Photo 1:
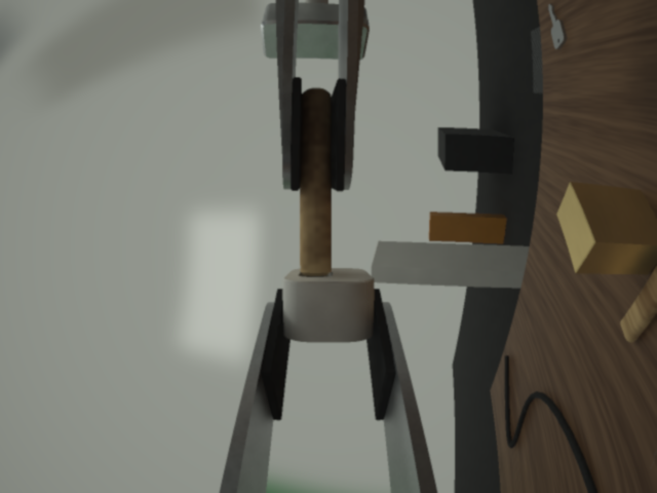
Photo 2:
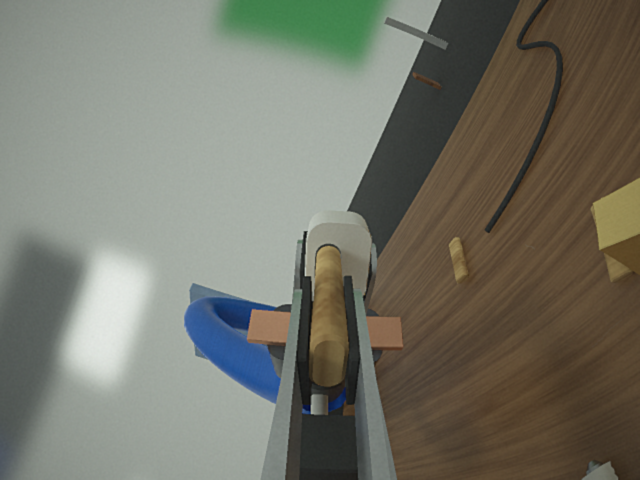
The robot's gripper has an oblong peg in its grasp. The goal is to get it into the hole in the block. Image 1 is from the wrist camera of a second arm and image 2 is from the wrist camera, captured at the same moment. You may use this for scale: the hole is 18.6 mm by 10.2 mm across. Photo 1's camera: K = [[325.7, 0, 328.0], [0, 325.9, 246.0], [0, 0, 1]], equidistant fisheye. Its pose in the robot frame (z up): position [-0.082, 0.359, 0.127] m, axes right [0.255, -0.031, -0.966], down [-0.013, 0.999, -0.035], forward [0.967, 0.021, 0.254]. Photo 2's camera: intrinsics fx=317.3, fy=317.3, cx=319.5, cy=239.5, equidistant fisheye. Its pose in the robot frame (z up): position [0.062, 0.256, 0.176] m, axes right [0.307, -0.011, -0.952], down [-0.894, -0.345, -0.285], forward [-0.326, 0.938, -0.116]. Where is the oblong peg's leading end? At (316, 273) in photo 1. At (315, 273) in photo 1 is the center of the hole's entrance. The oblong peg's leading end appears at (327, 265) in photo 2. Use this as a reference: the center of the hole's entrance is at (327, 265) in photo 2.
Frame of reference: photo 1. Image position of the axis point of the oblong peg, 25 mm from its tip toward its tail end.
(316, 191)
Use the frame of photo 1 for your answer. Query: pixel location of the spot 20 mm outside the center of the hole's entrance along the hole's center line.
(315, 208)
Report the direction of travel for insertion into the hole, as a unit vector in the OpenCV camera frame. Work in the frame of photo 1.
[0.00, 1.00, 0.03]
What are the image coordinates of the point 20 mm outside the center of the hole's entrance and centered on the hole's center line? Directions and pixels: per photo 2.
(327, 290)
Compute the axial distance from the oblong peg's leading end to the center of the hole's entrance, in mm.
0.2
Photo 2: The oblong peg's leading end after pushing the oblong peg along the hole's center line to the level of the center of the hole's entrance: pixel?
(327, 265)
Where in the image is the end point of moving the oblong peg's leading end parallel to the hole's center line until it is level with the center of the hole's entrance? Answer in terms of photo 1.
(316, 273)
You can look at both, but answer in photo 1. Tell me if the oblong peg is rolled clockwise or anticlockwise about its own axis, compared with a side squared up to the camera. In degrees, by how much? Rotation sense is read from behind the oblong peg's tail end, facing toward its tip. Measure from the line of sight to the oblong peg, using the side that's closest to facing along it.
2 degrees clockwise
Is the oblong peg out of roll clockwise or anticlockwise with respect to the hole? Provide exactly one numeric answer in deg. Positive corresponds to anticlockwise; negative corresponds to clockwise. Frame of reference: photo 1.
0
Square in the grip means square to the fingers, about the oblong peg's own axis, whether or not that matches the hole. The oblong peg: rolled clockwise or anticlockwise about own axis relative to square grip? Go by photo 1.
Clockwise
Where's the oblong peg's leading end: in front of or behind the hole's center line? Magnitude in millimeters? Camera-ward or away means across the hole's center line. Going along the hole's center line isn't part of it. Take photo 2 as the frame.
0.1 mm behind
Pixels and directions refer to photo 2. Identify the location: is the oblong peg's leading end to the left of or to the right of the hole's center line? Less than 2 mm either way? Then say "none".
none
